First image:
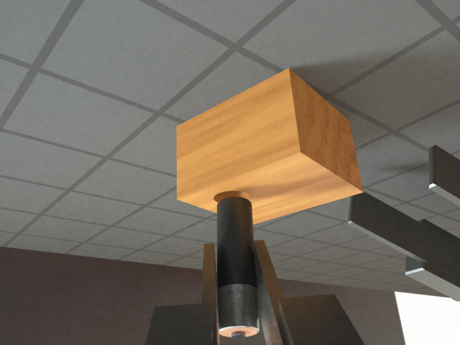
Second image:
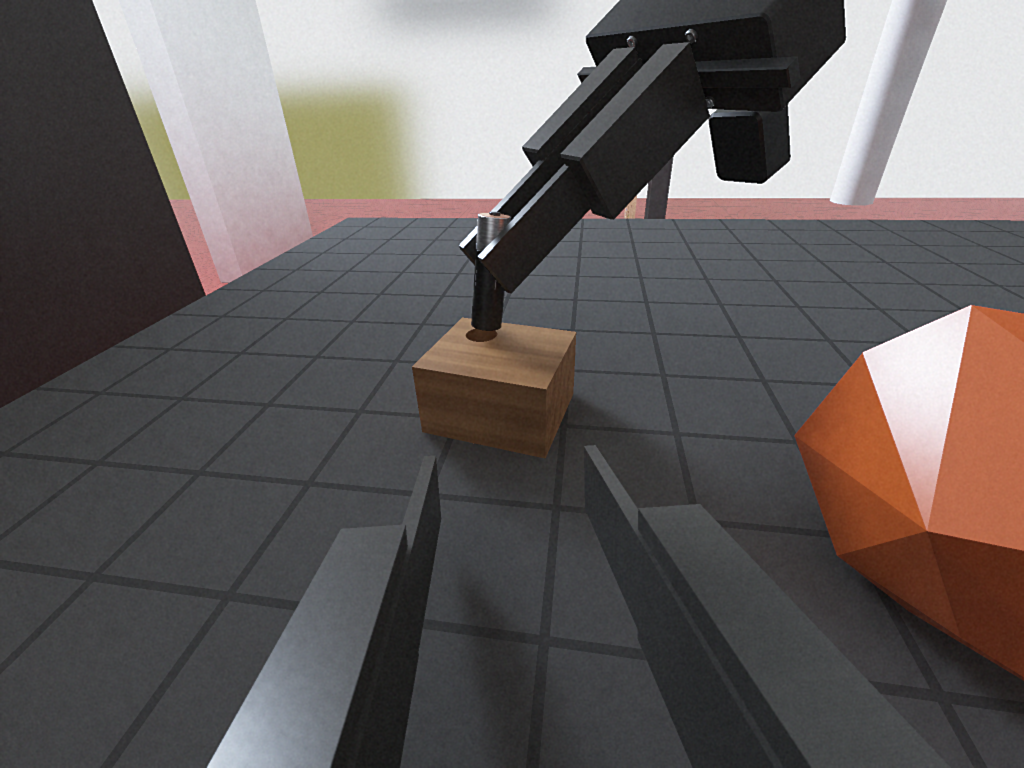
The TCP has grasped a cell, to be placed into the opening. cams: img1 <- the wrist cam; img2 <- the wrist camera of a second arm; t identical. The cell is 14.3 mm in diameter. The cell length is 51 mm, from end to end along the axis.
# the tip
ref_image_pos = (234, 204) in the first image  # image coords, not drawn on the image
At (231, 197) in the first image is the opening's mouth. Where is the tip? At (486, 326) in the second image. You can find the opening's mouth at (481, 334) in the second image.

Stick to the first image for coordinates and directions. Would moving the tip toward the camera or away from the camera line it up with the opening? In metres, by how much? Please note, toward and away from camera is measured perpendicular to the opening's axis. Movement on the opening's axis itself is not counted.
away, 0.0023 m
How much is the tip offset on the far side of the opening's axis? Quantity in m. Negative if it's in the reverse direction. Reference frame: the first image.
-0.0023
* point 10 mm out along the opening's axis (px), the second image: (480, 315)
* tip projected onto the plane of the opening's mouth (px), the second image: (486, 334)
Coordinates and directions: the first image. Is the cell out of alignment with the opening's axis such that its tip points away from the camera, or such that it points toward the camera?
away
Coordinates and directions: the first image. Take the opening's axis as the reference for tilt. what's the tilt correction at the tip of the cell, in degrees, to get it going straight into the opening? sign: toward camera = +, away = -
+9°
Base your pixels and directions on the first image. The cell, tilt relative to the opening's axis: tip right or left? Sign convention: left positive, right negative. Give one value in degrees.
-1
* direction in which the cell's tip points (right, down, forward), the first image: [-0.02, -0.83, 0.56]
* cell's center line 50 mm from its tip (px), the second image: (494, 215)
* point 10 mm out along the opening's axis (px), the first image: (232, 220)
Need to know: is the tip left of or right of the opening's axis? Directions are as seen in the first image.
right
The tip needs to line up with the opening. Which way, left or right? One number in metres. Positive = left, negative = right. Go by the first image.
+0.0009
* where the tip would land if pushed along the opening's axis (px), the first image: (233, 195)
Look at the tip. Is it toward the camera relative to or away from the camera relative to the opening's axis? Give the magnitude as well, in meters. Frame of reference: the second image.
away, 0.0003 m
